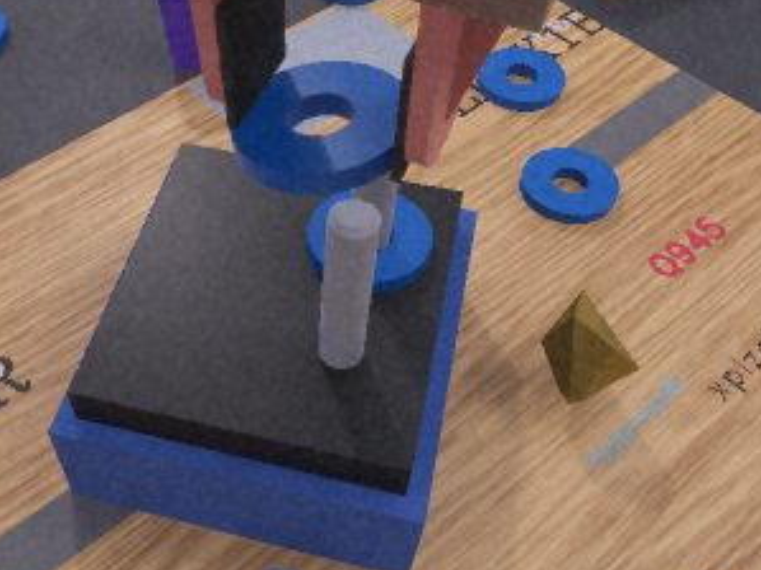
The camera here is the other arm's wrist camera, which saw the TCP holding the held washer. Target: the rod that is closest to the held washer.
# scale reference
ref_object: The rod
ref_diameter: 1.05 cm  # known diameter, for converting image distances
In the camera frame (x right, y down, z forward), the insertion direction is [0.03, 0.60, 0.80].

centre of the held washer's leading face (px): x=322, y=136
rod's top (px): x=354, y=213
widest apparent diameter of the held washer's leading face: 180 px
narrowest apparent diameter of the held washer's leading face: 111 px
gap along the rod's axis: 20 mm
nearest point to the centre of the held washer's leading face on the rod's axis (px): x=362, y=137
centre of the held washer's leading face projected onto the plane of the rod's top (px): x=318, y=212
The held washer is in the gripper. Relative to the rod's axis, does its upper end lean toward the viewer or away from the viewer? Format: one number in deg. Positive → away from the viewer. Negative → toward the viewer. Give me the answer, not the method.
4
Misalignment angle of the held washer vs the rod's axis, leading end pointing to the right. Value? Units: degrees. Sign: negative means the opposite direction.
8
